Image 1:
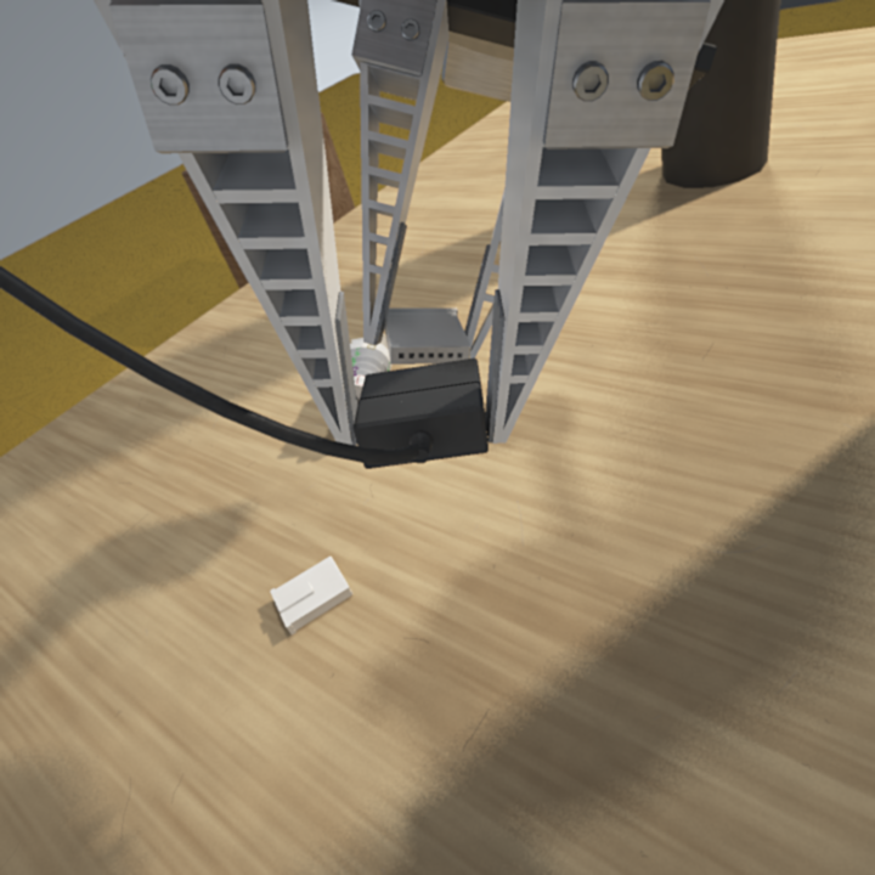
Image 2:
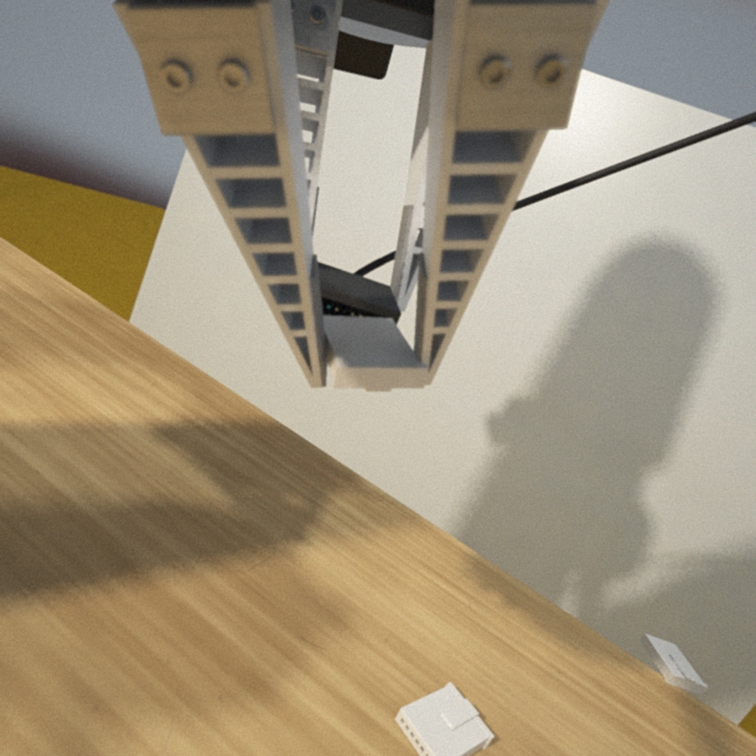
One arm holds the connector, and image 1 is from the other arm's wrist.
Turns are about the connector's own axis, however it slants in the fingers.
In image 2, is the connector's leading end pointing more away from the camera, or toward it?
Away
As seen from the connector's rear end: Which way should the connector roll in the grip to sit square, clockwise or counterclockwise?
Counterclockwise
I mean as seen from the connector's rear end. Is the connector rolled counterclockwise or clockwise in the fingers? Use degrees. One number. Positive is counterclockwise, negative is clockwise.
-10.3
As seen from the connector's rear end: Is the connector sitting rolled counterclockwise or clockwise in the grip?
Clockwise
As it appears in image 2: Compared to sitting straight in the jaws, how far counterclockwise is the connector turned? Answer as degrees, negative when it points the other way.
-10.3
